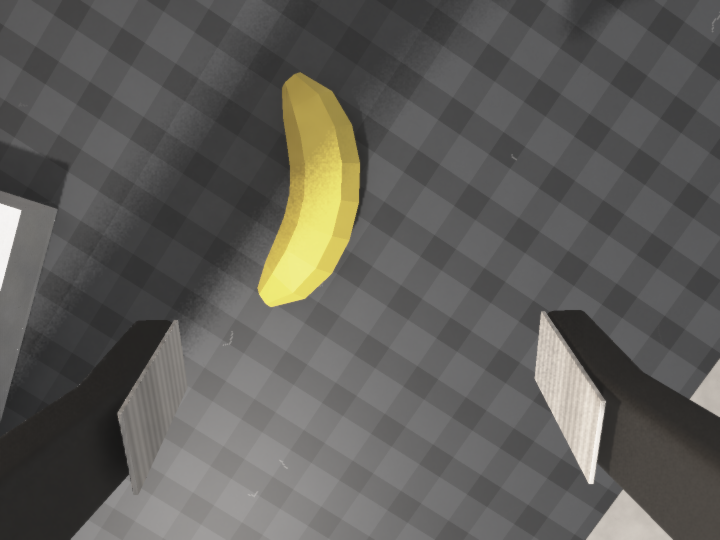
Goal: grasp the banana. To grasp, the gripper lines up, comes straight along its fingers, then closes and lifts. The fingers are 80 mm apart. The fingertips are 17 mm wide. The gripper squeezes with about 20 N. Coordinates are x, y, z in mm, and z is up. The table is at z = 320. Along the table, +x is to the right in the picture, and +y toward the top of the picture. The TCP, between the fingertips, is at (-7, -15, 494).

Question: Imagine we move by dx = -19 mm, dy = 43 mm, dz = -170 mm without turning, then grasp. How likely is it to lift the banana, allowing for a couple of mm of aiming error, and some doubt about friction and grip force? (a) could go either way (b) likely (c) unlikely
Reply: b

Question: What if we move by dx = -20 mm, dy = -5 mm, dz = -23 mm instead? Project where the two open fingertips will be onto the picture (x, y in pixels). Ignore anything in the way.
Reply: (133, 352) and (436, 345)

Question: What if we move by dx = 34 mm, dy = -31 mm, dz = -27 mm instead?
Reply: (337, 438) and (627, 431)

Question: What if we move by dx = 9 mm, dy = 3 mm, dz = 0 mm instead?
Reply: (224, 340) and (579, 332)

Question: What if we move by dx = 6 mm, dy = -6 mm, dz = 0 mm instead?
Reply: (212, 379) and (564, 371)

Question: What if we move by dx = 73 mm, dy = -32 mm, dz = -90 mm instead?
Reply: (446, 377) and (657, 372)

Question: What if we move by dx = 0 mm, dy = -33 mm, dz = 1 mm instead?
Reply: (186, 496) and (534, 487)

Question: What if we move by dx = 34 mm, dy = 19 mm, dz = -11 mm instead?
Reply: (334, 266) and (666, 258)

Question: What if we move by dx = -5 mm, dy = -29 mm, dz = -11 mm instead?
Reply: (178, 458) and (500, 450)
